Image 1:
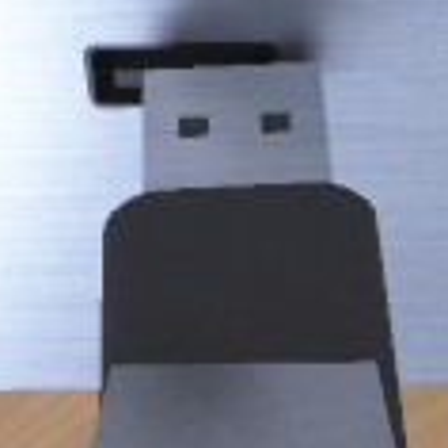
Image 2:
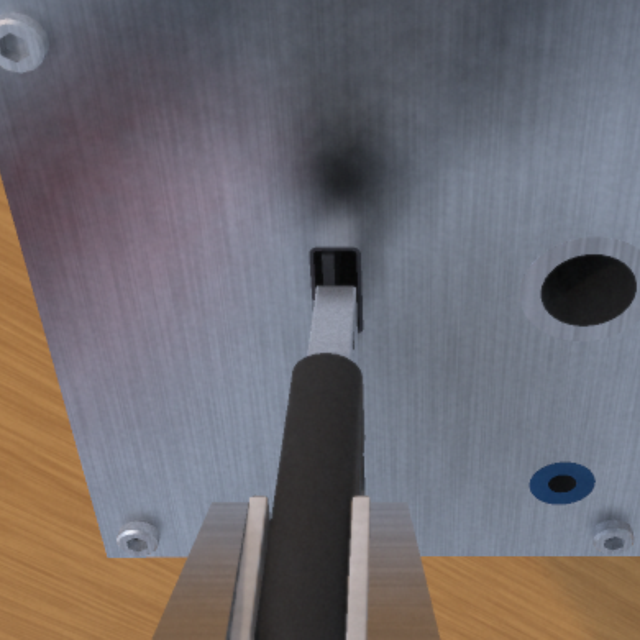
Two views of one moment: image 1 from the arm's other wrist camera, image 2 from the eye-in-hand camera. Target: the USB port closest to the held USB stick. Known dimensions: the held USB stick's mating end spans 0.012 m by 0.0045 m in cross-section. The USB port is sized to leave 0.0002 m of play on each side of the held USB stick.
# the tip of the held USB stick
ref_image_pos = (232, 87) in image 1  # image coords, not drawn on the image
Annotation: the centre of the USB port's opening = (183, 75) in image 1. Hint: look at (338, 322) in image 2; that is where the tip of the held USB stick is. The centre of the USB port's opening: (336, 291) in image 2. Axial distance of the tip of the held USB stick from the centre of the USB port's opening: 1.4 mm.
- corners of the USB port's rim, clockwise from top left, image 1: (89, 49), (272, 46), (274, 99), (96, 103)
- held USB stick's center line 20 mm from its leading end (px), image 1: (245, 325)
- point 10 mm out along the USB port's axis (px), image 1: (178, 181)
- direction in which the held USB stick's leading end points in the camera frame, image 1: [-0.05, -0.74, 0.67]
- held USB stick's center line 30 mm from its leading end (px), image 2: (314, 557)
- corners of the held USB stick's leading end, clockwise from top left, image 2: (316, 284), (356, 285), (358, 357), (321, 356)
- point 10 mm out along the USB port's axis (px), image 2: (332, 354)
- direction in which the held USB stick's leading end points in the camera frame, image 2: [0.03, -0.61, 0.80]
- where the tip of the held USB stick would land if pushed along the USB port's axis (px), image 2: (338, 313)
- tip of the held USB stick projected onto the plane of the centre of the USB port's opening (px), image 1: (232, 73)

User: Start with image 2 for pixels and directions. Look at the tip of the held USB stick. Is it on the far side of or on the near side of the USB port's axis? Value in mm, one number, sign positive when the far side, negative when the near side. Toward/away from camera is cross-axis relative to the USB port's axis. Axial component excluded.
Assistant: 3

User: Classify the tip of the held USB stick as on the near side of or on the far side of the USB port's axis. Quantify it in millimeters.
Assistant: far side, 3 mm

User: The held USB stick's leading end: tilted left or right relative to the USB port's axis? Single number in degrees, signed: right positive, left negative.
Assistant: 1

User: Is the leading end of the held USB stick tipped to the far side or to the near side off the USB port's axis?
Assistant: near side

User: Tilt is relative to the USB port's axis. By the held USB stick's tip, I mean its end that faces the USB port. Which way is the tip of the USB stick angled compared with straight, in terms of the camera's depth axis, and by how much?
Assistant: Toward the camera, 3°

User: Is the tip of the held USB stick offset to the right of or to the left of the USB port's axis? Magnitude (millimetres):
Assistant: 0 mm

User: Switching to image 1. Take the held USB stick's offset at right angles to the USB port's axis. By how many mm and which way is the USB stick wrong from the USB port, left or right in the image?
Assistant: 3 mm right

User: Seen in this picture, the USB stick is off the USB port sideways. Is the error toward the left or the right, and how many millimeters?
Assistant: Toward the right, 3 mm
